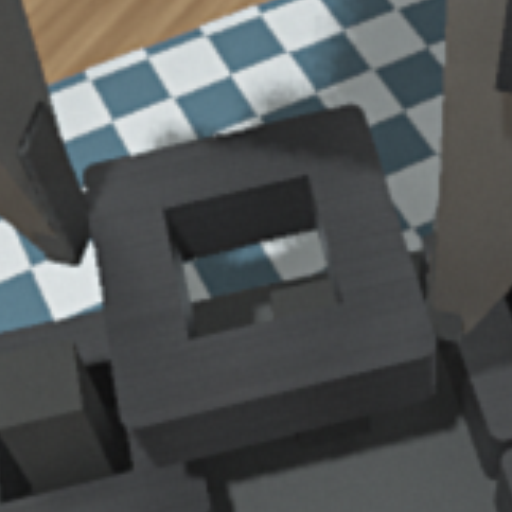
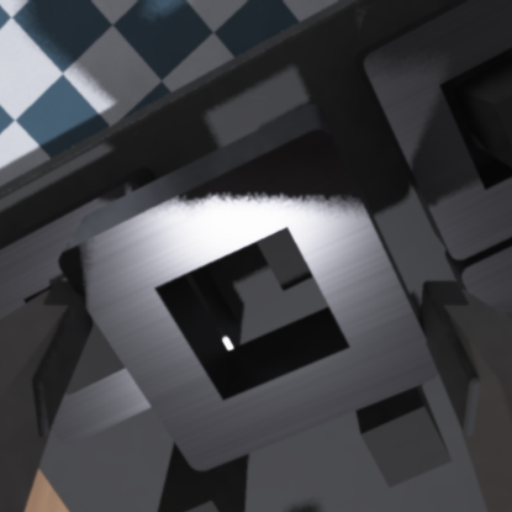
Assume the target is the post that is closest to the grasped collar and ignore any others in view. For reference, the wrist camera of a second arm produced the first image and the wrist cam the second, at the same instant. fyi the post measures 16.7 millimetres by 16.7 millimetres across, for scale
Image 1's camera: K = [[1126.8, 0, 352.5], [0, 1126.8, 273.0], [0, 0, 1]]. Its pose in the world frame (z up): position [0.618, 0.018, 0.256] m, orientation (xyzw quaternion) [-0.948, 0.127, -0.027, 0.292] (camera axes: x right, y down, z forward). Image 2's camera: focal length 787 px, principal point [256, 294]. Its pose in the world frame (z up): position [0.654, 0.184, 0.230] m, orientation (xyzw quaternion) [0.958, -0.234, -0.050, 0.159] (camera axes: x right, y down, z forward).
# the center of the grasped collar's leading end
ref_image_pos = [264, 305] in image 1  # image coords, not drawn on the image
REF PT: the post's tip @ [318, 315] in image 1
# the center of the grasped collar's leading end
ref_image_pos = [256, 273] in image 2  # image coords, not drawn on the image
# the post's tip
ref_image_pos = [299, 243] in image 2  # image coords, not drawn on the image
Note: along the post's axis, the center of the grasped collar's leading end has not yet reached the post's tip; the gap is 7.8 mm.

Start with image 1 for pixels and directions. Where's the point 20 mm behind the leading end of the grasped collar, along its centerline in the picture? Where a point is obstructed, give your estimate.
[251, 256]

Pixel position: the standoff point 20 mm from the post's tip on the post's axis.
[313, 260]

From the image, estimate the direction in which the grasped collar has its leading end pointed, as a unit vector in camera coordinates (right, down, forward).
[0.05, 0.47, 0.88]

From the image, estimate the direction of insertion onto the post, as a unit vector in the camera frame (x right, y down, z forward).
[0.02, 0.56, 0.83]

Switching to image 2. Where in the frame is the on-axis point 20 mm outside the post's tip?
[302, 270]

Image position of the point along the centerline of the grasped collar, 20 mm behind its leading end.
[253, 315]

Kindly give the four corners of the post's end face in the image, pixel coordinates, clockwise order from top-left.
[248, 227], [316, 193], [349, 259], [283, 291]

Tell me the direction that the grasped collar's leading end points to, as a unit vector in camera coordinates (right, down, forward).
[0.02, -0.43, 0.90]

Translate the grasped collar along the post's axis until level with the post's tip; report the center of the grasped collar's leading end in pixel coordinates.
[256, 263]

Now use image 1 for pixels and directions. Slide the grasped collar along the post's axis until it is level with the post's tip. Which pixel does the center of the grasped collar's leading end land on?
[267, 326]

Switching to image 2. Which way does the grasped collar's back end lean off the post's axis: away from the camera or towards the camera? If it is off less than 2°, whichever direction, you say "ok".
Away

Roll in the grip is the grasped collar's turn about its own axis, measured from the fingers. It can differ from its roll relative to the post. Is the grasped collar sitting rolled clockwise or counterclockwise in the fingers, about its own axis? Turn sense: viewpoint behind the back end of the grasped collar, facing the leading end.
Counterclockwise

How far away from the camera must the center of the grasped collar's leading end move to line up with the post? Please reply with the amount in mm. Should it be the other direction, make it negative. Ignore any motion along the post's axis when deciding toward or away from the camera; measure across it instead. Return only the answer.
-4

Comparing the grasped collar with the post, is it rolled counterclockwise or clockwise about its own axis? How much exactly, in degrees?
Clockwise, 1°

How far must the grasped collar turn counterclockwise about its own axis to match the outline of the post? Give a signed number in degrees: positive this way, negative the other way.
1

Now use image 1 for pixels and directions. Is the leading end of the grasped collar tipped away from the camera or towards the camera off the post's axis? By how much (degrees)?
Away, 6°
